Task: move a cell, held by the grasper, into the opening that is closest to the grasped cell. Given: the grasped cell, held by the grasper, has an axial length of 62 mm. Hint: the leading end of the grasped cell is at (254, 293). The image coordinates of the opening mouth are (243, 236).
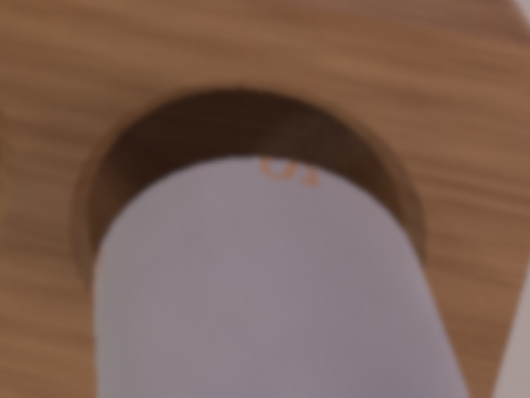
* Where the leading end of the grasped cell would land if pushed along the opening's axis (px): (243, 226)
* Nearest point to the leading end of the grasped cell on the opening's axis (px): (254, 304)
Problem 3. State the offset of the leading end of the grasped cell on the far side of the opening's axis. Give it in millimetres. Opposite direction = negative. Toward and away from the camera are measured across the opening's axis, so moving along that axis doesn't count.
-1.3
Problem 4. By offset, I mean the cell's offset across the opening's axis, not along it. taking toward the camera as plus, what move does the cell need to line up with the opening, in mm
-1.3 mm
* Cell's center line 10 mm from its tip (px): (269, 364)
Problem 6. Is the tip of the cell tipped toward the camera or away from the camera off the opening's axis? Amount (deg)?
3.1 degrees toward
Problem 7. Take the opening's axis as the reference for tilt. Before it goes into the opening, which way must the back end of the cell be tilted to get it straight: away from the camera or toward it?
The back end must be tilted 3.1° toward the camera.
